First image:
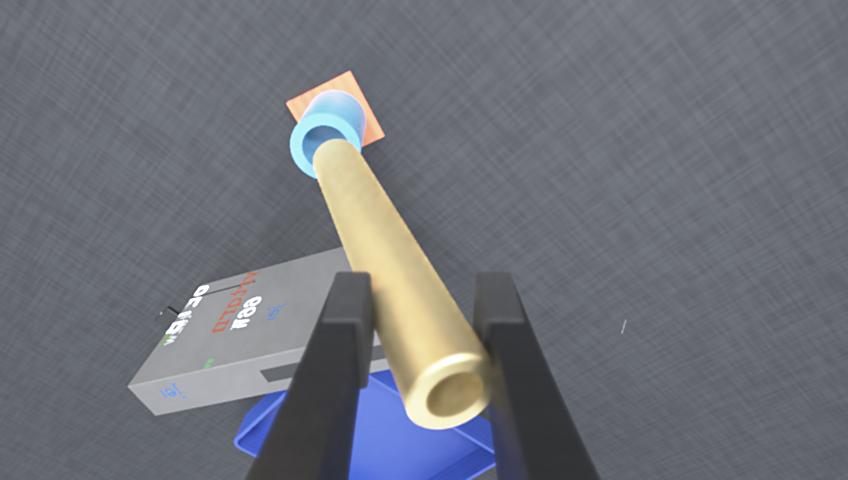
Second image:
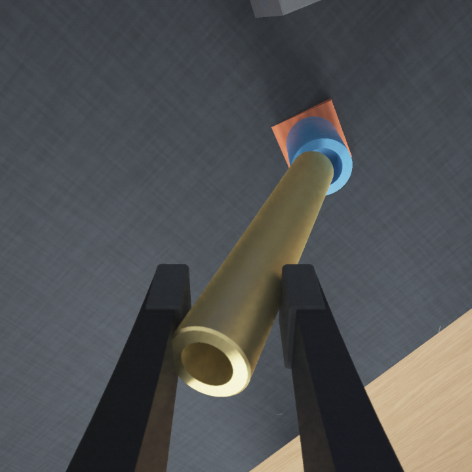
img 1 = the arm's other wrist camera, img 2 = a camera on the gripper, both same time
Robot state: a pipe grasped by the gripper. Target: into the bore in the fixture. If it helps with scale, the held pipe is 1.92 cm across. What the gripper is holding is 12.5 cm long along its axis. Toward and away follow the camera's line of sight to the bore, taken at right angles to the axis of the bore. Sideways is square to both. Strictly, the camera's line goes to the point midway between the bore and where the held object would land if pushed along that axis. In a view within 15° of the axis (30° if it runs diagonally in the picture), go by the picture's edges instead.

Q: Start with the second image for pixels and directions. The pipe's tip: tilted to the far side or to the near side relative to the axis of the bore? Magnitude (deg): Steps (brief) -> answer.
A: Tip at (312, 171)
50 mm back along its center line: (287, 217)
If it were straight, that would be at (327, 223)
The difference has a component of 15.1 px to the near side
At about 2.51 px/mm, that's 15.1 / 2.51 = 6.0 mm
Its tail end leans asin(6.0 / 50) = 7° that way, so its tip points to the far side
So: 7 degrees to the far side
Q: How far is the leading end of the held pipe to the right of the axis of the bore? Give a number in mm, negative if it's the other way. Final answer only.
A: -4.6
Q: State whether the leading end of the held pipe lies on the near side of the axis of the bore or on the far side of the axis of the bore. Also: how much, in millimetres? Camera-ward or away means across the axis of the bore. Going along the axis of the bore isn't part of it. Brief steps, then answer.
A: The second image: tip at (312, 171), bore at (321, 168)
The first image: tip at (337, 162), bore at (325, 148)
Let g be the gap along the axis, d the offset away from the second image's camera, and s the offset to the right in the second image
s ≈ -4.6 mm
In the second image it looks 0.0 mm out along the axis: 0.37 g + 0.93 d + 0.03 s = 0.0
In the first image it looks 3.3 mm out along the axis: 0.36 g - 0.63 d + 0.69 s = 3.3
Solving: g = 10.8 mm, d = -4.1 mm
So: 4.1 mm to the near side
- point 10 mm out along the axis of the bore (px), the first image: (322, 156)
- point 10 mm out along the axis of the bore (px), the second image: (324, 175)
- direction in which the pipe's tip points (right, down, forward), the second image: [0.32, -0.45, 0.83]
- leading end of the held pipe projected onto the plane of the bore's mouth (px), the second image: (309, 163)
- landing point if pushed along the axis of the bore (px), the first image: (340, 152)
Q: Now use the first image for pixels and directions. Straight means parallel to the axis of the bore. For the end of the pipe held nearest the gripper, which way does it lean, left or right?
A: right
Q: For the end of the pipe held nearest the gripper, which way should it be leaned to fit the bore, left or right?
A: left
